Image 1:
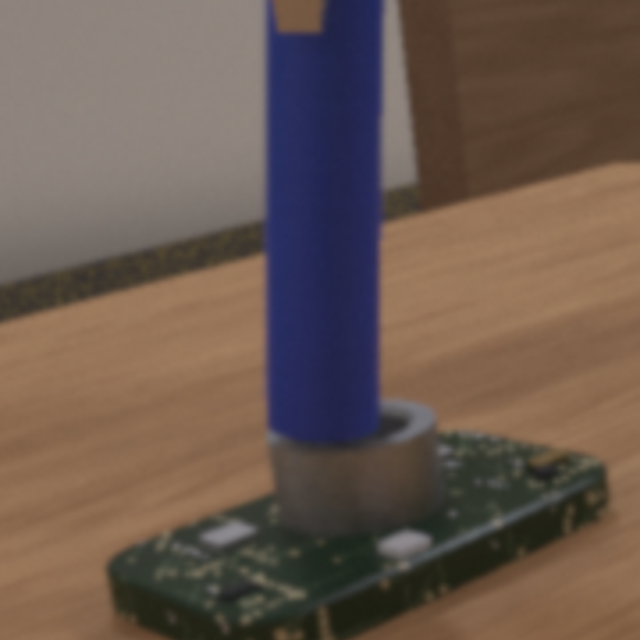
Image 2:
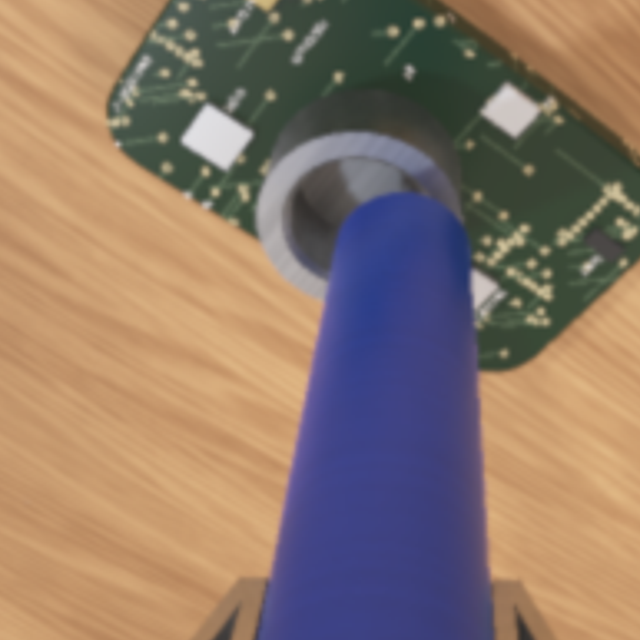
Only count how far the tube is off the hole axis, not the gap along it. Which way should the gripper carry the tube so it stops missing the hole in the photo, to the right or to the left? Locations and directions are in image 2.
It should carry it to the left.
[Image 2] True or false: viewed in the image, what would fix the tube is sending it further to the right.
False
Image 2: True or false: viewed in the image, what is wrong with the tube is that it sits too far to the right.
True
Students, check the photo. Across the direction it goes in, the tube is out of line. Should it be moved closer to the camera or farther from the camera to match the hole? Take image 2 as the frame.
Closer
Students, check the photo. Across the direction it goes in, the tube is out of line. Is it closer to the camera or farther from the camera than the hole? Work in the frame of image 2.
Farther
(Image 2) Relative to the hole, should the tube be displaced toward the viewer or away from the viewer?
Toward the viewer
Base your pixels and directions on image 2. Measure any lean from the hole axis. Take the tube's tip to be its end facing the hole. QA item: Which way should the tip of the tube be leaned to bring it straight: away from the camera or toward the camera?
The tip should be leaned 8° toward the camera.
